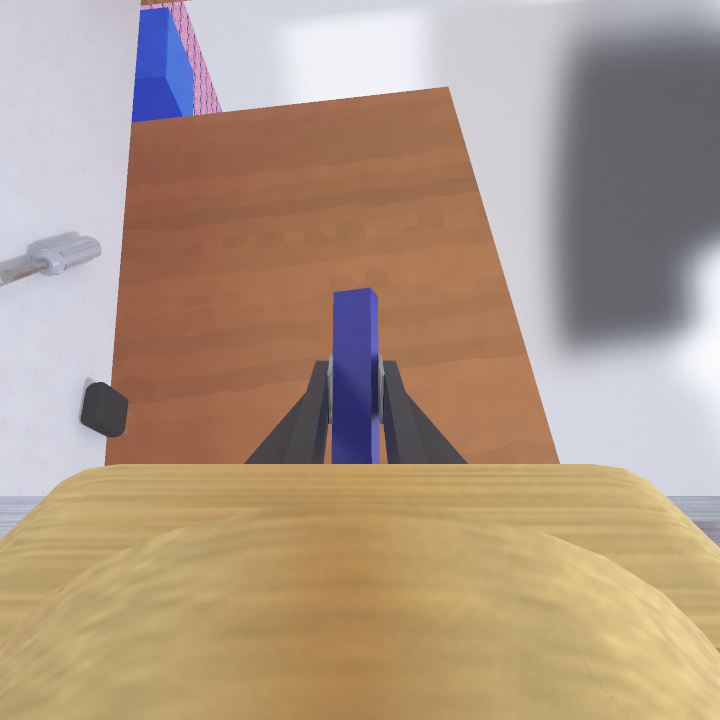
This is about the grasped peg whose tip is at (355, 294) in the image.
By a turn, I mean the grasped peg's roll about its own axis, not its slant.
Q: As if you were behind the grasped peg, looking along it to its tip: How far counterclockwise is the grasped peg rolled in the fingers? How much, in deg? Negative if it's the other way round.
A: 19
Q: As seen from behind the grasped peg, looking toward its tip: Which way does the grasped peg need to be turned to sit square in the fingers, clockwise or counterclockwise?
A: Clockwise
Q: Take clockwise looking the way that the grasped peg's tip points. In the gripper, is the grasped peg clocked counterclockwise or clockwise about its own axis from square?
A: Counterclockwise
